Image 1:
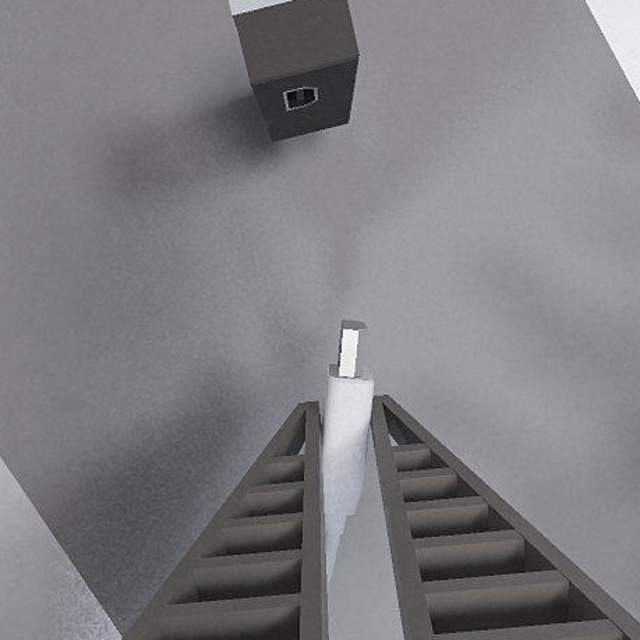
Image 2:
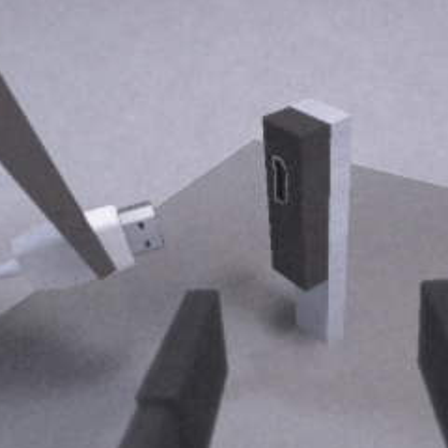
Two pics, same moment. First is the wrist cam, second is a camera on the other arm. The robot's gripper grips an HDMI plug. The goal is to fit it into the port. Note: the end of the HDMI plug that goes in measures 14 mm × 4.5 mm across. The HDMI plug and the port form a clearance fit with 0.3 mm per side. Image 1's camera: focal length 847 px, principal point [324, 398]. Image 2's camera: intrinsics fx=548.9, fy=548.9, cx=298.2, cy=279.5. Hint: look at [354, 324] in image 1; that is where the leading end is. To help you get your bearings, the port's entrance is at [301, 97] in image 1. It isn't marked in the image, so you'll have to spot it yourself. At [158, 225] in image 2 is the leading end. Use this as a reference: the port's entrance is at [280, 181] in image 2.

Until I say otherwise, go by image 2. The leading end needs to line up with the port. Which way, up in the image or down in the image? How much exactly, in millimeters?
2.7 mm down

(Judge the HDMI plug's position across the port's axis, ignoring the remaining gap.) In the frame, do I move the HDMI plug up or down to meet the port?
down

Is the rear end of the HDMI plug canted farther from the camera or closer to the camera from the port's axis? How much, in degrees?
18° farther

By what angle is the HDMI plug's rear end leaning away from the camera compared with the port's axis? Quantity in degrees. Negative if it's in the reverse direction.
+18

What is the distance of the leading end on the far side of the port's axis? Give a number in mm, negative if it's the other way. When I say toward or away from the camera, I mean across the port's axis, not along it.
-1.8

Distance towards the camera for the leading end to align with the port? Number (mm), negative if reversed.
-1.8

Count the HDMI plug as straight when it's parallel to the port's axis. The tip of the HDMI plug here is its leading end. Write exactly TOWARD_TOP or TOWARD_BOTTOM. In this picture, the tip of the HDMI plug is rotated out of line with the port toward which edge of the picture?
TOWARD_BOTTOM
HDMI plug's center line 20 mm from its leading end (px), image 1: [344, 428]
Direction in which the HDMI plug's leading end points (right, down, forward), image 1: [0.09, -0.98, -0.20]
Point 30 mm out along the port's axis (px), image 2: [199, 218]
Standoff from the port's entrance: 42.4 mm
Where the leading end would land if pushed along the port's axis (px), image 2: [280, 172]
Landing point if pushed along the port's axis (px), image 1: [300, 94]

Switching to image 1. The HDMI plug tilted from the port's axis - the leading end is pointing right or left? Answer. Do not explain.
Right
